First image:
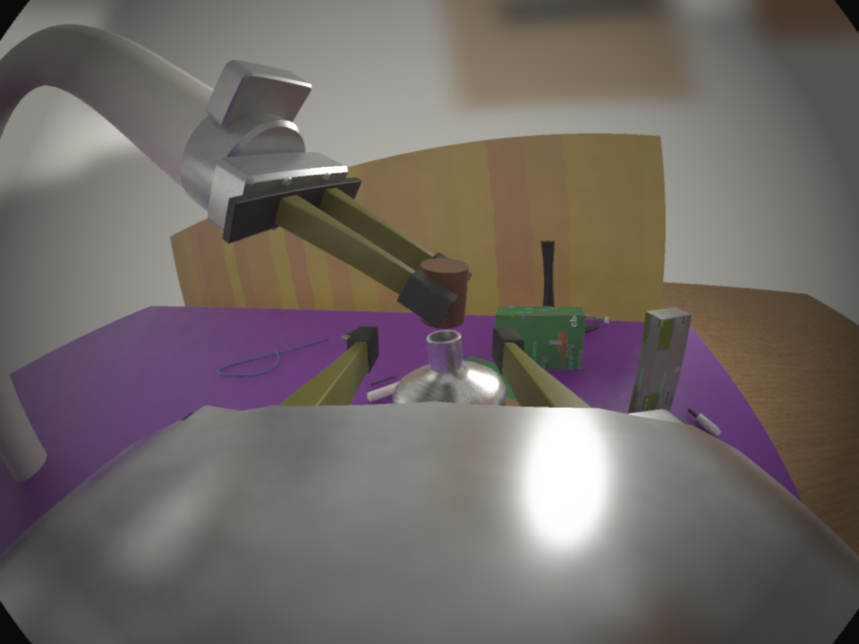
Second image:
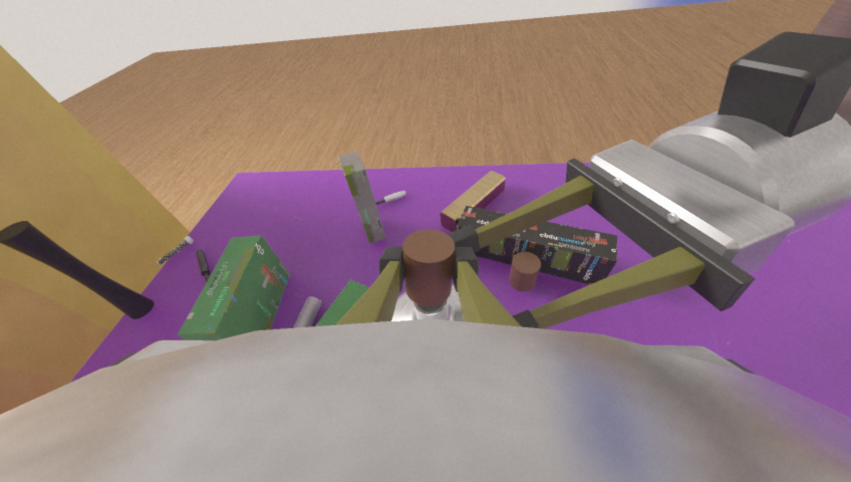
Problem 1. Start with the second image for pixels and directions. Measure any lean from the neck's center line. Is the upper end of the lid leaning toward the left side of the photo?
No

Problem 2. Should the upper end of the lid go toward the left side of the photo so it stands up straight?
Yes

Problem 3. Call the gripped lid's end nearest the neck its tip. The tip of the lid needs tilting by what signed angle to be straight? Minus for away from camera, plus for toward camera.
-9°
